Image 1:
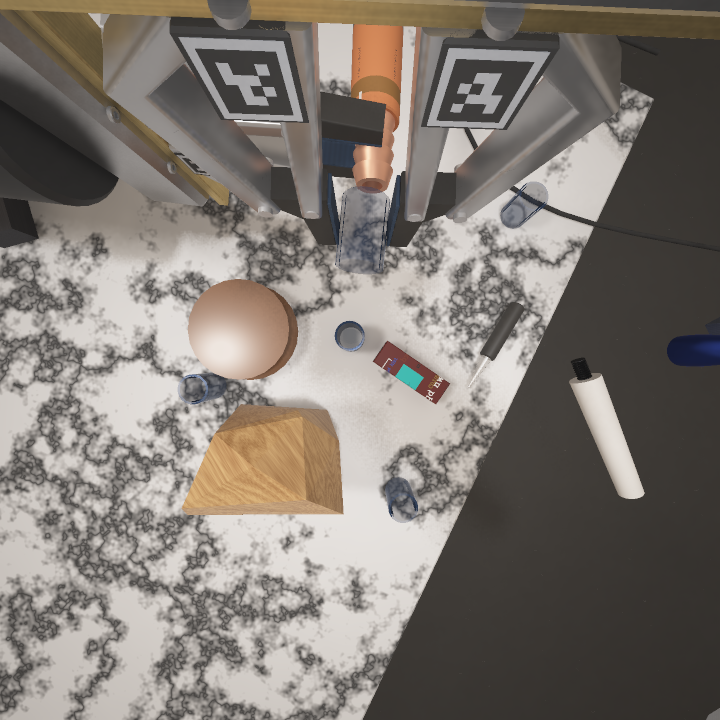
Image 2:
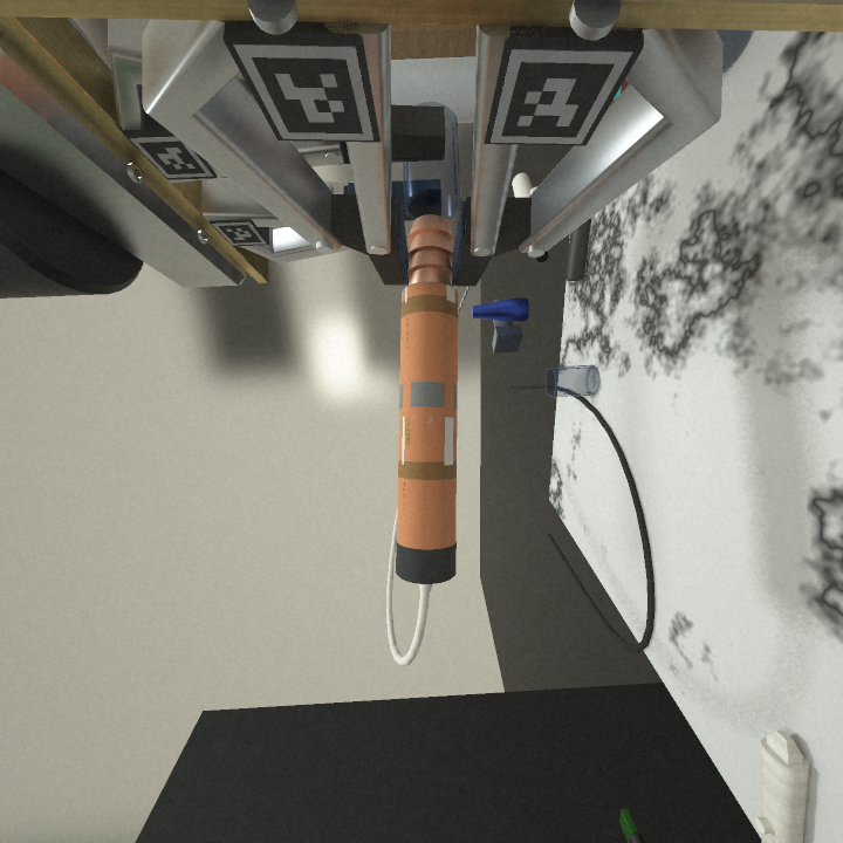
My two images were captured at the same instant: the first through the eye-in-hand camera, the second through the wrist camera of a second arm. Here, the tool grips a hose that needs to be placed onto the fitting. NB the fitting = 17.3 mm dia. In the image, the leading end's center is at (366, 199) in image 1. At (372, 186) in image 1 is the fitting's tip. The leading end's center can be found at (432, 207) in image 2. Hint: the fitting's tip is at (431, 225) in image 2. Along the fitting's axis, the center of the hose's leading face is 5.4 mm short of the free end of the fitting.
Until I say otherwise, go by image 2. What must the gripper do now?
Swing the hose's rear end 4 degrees right and 4 degrees farther from the camera, pivoting on its leading end. Shift the hose 0.6 mm left and 2.3 mm farther from the camera. Then push it straight on.
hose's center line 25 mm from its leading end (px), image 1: (360, 257)
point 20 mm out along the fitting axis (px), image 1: (370, 234)
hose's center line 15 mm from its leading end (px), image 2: (430, 166)
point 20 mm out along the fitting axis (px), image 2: (431, 173)
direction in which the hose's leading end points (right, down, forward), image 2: [0.05, 1.00, 0.02]
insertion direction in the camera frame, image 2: [-0.01, 1.00, -0.05]
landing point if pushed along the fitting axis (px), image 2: (432, 222)
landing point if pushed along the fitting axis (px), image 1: (366, 186)

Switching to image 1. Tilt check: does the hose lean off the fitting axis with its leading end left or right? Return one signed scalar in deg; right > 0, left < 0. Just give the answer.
4
